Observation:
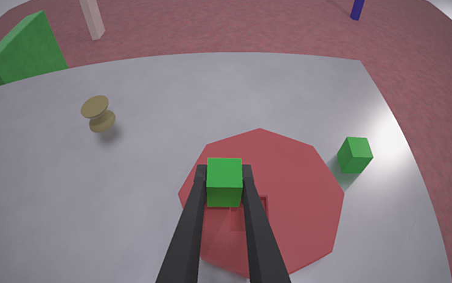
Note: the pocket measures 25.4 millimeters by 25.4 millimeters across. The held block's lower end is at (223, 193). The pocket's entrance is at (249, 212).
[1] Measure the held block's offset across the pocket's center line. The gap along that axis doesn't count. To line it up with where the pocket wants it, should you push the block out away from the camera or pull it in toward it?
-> Pull in

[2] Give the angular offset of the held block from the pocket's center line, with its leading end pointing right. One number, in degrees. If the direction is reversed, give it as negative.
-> -2

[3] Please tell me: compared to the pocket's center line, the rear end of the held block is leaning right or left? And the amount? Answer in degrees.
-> right, 2 deg

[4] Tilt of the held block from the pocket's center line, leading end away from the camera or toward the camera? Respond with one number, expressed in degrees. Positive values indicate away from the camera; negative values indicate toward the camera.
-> -3

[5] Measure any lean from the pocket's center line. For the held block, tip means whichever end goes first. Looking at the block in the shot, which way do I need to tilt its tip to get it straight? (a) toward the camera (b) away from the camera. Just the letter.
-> b

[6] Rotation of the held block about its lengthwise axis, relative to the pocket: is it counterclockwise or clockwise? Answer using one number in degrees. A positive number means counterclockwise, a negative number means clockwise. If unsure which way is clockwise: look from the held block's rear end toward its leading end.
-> 1
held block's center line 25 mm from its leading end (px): (224, 172)
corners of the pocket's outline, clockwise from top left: (231, 196), (266, 196), (268, 229), (230, 229)
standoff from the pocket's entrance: 9.0 mm
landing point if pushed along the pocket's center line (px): (223, 198)
